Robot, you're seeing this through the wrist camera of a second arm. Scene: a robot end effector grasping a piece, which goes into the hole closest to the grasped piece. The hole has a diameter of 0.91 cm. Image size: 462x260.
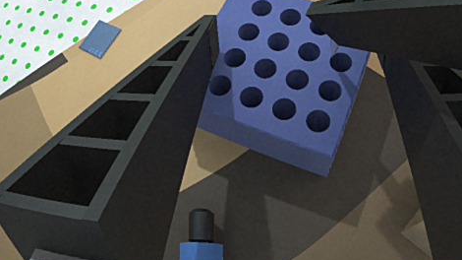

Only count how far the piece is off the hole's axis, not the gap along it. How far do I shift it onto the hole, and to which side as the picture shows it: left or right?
4.0 mm to the right

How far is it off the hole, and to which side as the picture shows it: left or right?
4.0 mm to the left

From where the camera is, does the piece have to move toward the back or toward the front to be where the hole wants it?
front

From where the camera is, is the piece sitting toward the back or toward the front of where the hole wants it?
back

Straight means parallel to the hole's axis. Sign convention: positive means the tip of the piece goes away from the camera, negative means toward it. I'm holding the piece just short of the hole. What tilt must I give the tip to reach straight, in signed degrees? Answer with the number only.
-7

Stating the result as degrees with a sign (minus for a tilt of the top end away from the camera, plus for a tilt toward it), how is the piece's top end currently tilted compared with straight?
+7°

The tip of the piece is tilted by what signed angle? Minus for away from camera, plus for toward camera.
-7°

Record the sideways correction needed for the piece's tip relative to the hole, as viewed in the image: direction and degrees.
Right, 3°
